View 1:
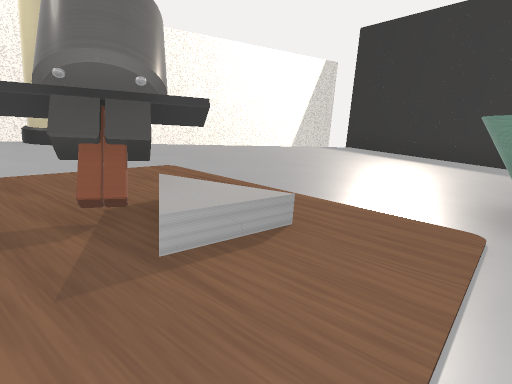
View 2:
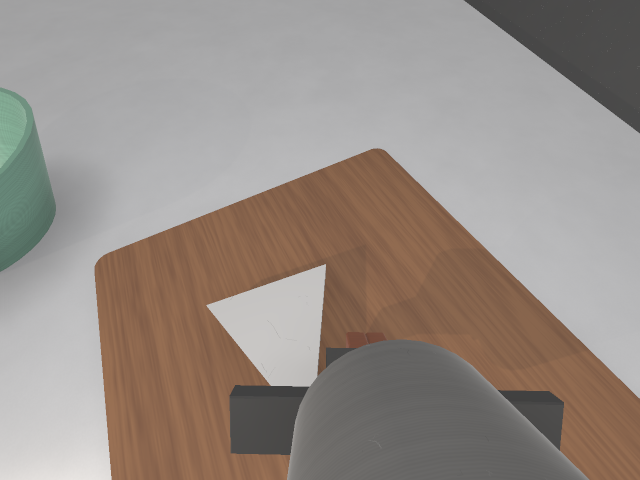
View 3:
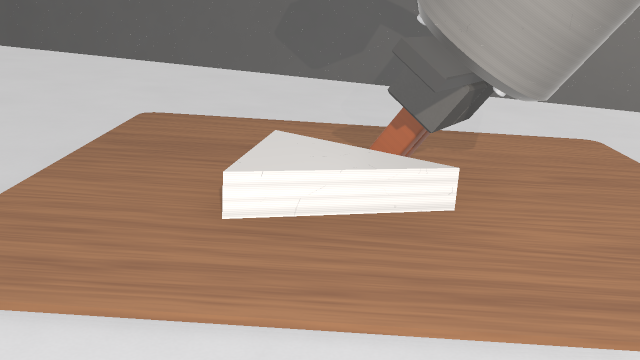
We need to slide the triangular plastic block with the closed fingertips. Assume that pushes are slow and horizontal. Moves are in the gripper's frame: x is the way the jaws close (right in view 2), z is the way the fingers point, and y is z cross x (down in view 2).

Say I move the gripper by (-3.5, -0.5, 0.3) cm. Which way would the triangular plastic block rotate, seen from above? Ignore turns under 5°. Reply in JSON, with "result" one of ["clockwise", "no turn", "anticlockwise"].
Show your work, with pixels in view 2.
The push goes from (364, 342) to (299, 329).
In view 2, it goes mostly left.
The center of mass is at (282, 328).
The push's line passes through the center of mass.
Pushing left, through the center of mass, slides it with almost no turn.
Answer: {"result": "no turn"}

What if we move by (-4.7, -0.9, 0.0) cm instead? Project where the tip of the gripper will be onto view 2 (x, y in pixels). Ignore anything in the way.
(277, 325)
